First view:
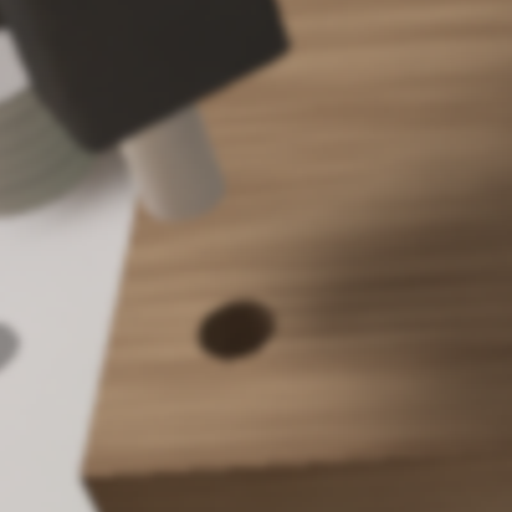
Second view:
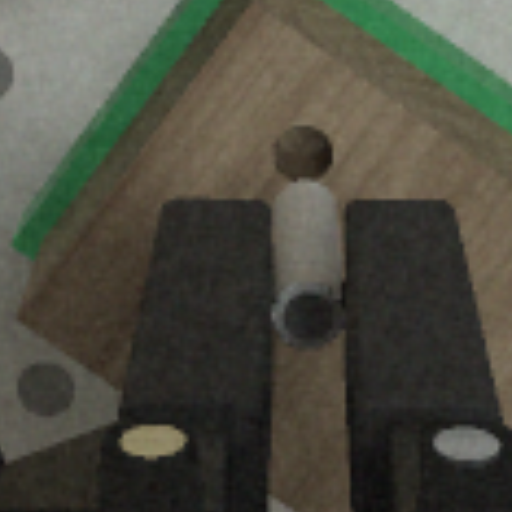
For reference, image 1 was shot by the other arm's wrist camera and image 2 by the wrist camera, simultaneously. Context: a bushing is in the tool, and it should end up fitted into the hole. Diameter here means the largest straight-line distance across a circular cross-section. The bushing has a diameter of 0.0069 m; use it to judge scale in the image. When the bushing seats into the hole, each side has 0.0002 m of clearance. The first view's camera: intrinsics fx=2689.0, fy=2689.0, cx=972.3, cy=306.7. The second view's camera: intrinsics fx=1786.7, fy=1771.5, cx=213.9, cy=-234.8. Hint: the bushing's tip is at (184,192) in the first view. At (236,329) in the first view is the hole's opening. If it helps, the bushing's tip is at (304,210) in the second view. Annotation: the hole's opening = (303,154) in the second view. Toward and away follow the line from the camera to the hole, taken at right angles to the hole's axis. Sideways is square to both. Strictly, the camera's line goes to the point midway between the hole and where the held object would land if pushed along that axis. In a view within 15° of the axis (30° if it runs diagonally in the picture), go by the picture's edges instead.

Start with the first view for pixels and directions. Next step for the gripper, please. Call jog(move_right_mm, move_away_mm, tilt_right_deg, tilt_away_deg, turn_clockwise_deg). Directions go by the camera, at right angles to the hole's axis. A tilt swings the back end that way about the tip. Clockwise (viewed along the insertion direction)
jog(0.1, -0.1, 0, 0, 0)
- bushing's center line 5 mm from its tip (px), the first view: (169,151)
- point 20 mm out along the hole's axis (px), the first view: (179,176)
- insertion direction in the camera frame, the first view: [0.04, 0.66, 0.75]
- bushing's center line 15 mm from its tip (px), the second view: (306,266)
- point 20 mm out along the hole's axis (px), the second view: (304,217)
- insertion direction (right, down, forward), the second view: [0.04, -0.13, 0.99]
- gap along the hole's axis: 18.0 mm
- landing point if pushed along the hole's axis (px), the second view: (303,154)
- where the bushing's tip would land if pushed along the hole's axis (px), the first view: (235,329)
